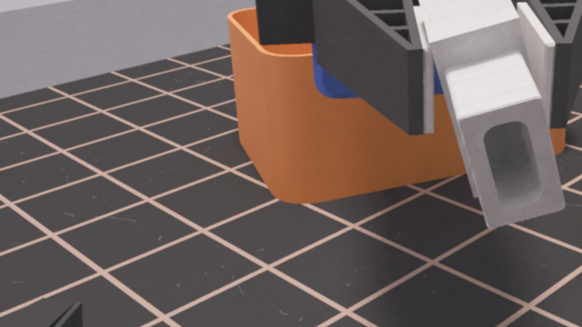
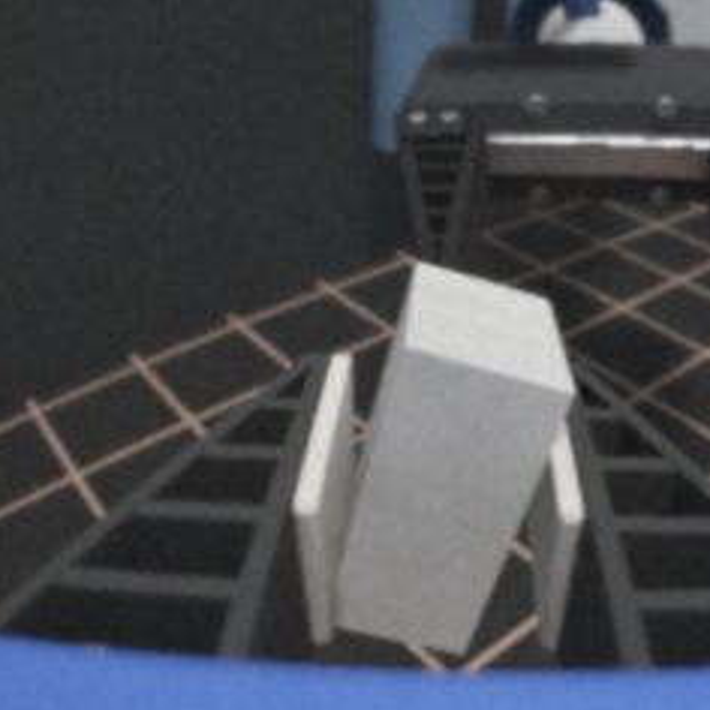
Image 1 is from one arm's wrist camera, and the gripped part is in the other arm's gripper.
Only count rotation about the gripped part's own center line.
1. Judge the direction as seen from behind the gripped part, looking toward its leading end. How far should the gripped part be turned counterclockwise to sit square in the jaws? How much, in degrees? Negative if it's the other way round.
15
